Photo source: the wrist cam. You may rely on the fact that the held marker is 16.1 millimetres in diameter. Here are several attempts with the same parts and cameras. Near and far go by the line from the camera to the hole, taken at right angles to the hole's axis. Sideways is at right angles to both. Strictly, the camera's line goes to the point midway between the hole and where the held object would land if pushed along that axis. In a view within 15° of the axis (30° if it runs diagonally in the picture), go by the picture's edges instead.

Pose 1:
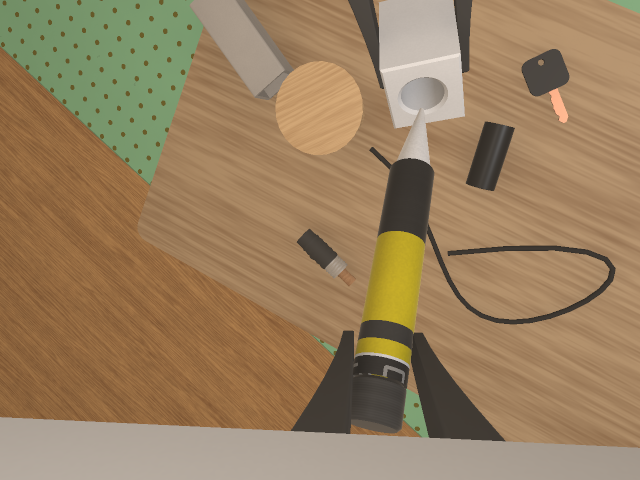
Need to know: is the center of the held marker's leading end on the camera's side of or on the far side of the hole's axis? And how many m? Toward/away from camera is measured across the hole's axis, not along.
0.0060 m to the far side
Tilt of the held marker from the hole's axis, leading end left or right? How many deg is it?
9 degrees right
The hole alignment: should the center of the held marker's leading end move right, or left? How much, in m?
0.0007 m right

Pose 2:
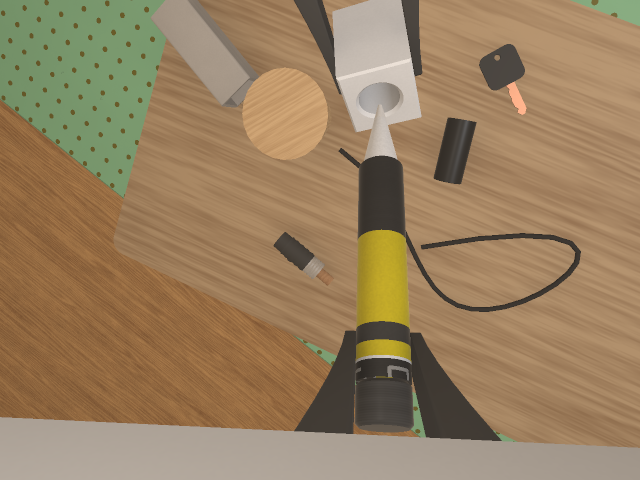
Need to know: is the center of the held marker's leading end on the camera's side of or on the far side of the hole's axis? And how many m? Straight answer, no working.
0.0002 m to the far side
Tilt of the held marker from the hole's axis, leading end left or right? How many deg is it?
4 degrees right
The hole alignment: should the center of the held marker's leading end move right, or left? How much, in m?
0.0001 m right

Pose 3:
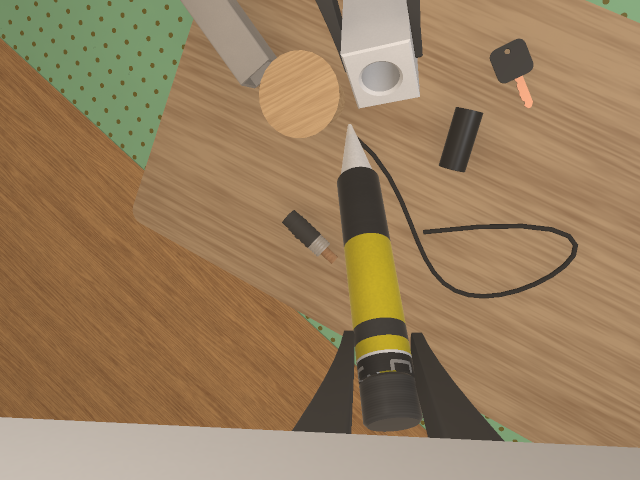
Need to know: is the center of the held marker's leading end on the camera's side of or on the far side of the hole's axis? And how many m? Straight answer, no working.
0.0038 m to the far side
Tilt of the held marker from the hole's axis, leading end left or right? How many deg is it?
7 degrees left
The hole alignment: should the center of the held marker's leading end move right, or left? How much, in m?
0.0130 m right

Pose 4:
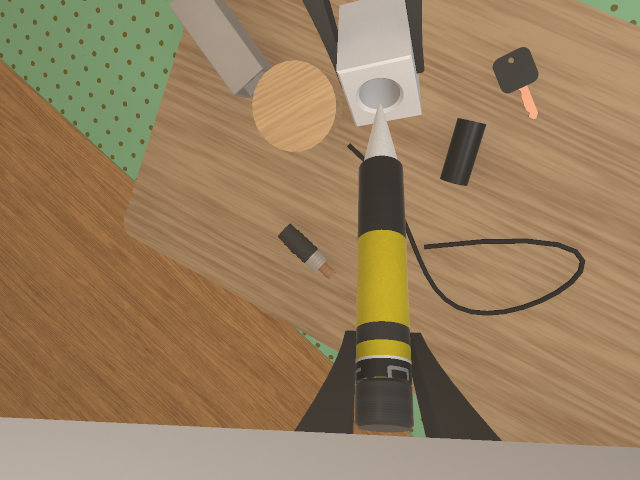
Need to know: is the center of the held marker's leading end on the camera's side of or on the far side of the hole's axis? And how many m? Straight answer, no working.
0.0000 m
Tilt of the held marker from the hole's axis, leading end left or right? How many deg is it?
0 degrees
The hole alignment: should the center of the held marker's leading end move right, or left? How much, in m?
0.0001 m left

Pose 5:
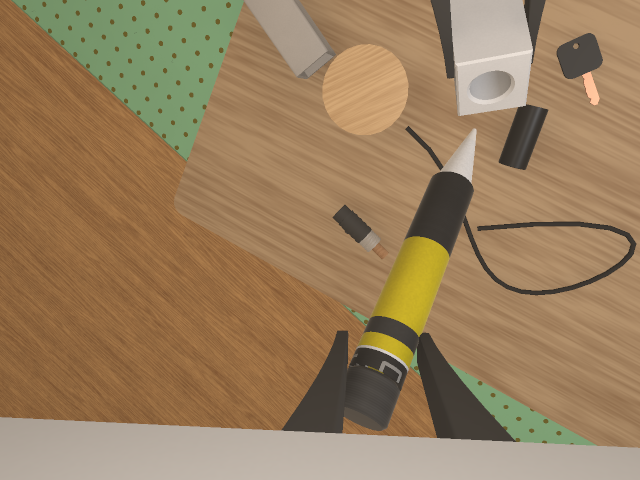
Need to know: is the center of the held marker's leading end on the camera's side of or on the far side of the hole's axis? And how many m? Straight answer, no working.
0.0033 m to the camera's side
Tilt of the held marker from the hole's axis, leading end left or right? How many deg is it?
18 degrees right
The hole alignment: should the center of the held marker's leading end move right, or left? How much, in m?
0.0082 m right

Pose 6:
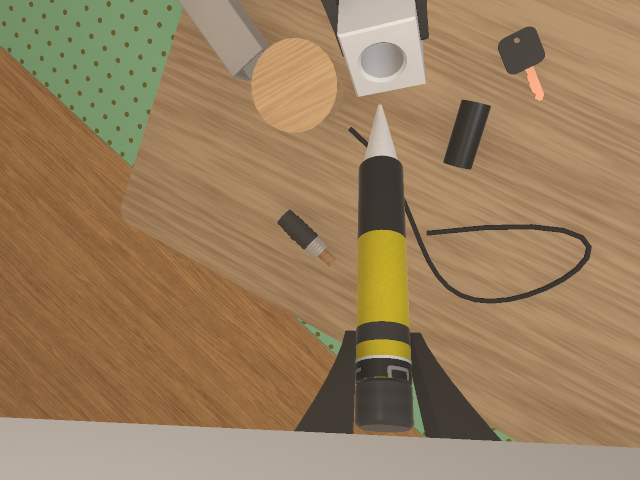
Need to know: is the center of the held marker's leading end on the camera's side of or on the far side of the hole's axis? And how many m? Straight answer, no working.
0.0117 m to the far side
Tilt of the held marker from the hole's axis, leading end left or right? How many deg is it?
0 degrees
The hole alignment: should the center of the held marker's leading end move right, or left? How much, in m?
0.0011 m right

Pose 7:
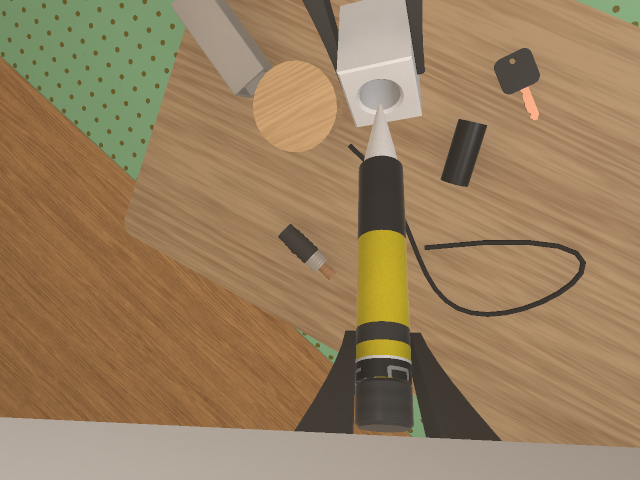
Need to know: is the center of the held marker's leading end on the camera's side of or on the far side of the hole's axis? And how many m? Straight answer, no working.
0.0000 m
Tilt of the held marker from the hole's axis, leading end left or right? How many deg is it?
0 degrees
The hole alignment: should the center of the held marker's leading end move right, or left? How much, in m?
0.0000 m
